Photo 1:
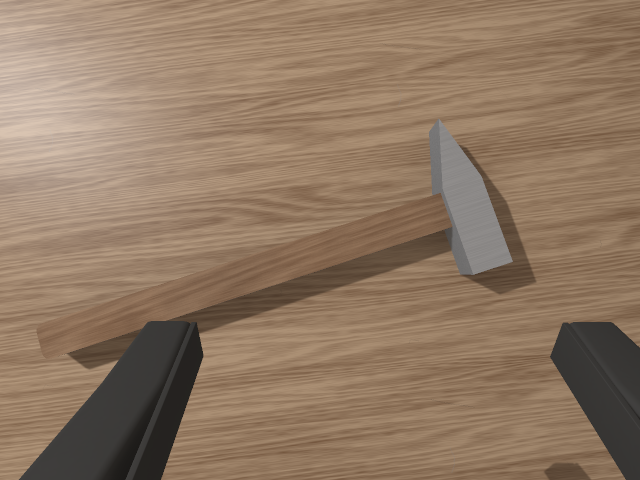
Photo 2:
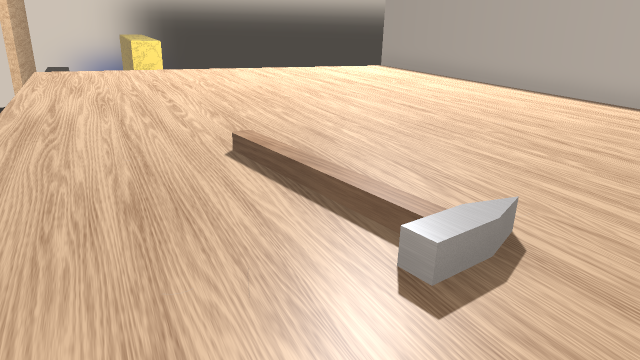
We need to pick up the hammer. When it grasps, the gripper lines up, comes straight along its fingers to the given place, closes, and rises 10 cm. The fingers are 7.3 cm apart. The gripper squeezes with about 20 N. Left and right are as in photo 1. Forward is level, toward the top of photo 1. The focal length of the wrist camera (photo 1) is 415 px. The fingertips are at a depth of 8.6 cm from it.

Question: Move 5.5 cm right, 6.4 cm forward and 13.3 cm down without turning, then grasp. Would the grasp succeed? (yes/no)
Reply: yes

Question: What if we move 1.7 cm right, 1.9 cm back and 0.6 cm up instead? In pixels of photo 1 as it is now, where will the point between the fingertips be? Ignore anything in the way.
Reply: (472, 446)

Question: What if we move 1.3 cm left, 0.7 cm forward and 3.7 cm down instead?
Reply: (319, 296)

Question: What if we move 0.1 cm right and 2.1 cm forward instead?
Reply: (381, 236)

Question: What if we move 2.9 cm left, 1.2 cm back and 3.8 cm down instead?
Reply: (262, 358)

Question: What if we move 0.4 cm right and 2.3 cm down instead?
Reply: (383, 325)

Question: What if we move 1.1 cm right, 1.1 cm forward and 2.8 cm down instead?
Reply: (405, 283)

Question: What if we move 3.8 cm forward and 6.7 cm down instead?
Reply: (354, 208)
